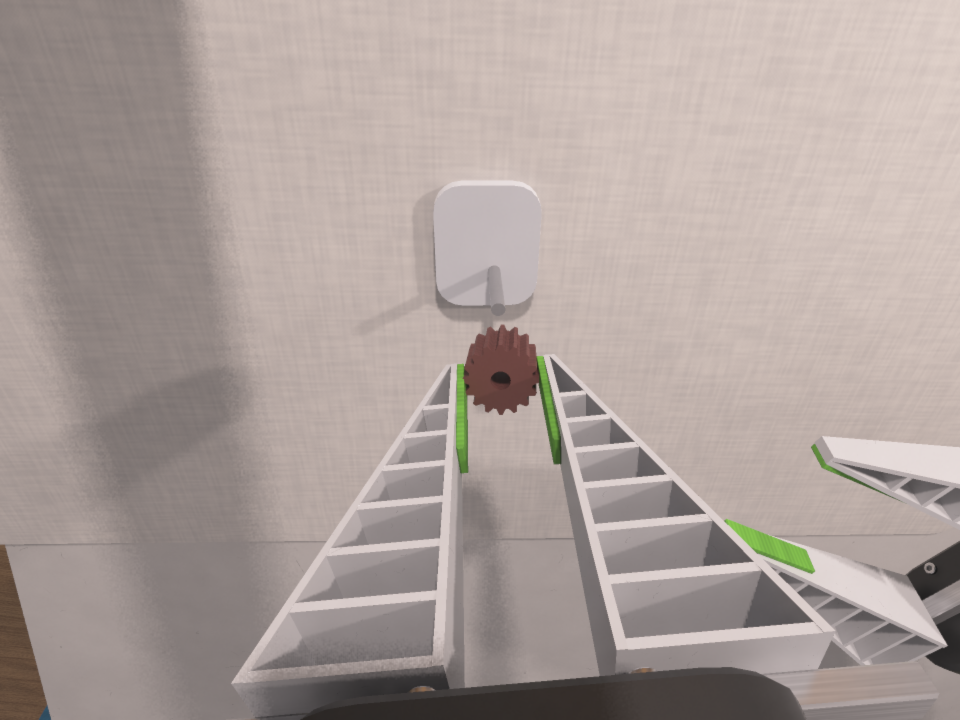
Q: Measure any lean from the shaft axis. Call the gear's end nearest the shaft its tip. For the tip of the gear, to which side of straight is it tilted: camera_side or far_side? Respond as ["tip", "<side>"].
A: ["tip", "far_side"]

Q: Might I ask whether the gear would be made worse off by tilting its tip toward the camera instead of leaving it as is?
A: No

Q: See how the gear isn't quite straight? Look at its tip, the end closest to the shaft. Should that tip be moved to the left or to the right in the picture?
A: Left

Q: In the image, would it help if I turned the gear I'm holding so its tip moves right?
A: No

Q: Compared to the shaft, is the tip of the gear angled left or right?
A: Right.

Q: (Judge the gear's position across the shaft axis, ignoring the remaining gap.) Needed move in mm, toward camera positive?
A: -1 mm

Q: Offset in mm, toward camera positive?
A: 1 mm
